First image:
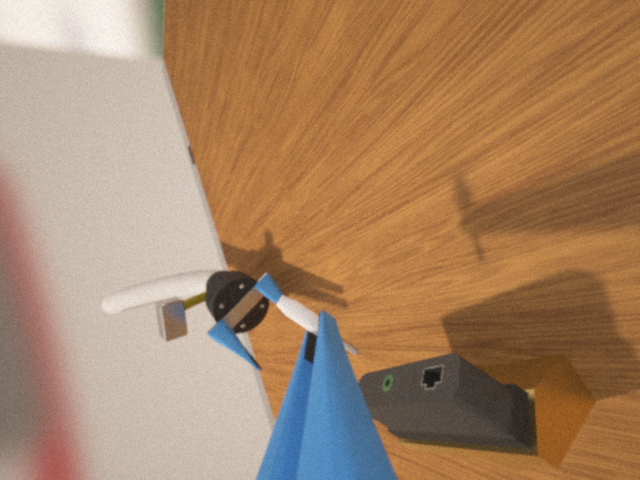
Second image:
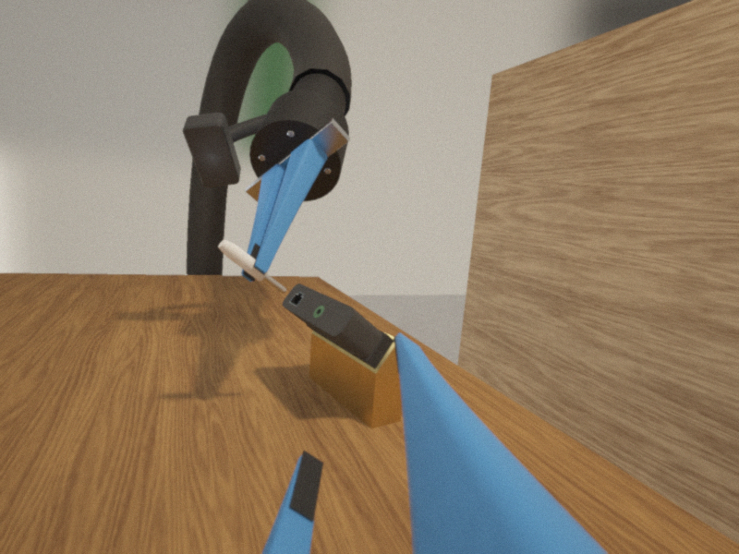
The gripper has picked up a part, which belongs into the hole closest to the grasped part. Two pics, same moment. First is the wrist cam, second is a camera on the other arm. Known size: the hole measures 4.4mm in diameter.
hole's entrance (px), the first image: (387, 382)
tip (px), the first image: (357, 352)
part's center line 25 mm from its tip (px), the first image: (319, 326)
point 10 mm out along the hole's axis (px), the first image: (372, 373)
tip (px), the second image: (284, 291)
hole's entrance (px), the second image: (318, 311)
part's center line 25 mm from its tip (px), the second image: (254, 268)
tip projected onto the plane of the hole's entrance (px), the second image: (311, 312)
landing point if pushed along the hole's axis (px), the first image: (396, 376)
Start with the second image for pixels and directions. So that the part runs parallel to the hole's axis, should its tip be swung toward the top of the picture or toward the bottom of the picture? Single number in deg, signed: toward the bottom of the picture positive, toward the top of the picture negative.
1.0
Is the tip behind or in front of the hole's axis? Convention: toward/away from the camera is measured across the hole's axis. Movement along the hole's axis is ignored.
behind
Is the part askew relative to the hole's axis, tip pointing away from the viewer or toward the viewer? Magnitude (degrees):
toward, 2.2°
